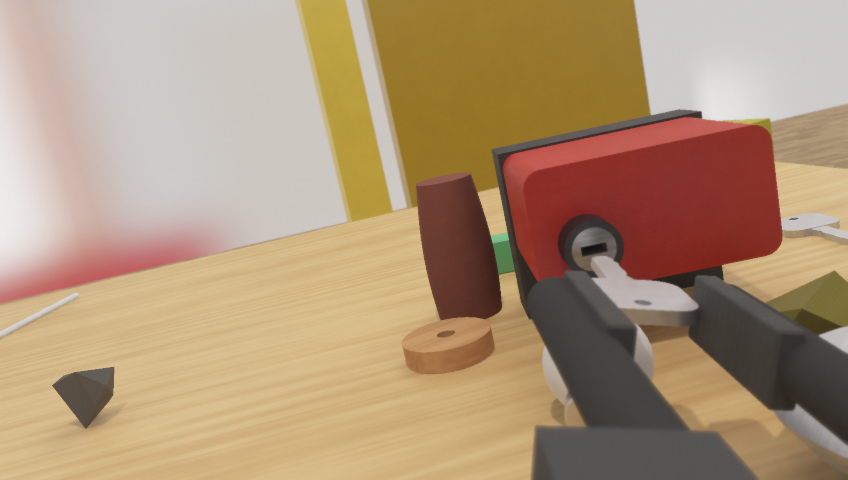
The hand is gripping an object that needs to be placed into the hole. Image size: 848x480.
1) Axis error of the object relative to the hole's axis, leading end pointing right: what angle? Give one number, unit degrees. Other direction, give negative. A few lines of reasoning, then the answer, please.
Leading end at (602, 260)
50 mm back along its center line: (647, 316)
If it were straight, that would be at (658, 314)
The difference has a component of 11.1 px left
At about 4.67 px/mm, that's 11.1 / 4.67 = 2.4 mm
Its tail end leans asin(2.4 / 50) = 3° that way, so its leading end points right
Final answer: 3

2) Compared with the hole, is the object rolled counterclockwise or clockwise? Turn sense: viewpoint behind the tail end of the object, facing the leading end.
clockwise

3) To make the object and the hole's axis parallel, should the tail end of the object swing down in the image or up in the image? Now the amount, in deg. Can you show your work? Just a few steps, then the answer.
Leading end at (602, 260)
50 mm back along its center line: (647, 316)
If it were straight, that would be at (658, 314)
The difference has a component of 2.0 px down in the image
At about 4.48 px/mm, that's 2.0 / 4.48 = 0.4 mm
Its tail end leans asin(0.4 / 50) = 0° that way
Final answer: 0 deg

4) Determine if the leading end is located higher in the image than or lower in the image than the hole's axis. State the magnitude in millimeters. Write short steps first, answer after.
Leading end at (602, 260), hole at (594, 249)
Gap along the axis ≈ 9.1 mm
Pushed straight in, it lands at (594, 253)
Its miss has a component of 3.6 px down in the image
Scale that way ≈ 3.33 px/mm
Offset = 3.6 / 3.33 = 1.1 mm
Final answer: lower, 1.1 mm

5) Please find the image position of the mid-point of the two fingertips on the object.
(637, 304)

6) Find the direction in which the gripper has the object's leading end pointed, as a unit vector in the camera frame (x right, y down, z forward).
[0.05, -0.21, 0.98]

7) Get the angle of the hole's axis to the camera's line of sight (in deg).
18 deg

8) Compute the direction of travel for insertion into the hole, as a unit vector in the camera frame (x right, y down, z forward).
[0.00, -0.21, 0.98]
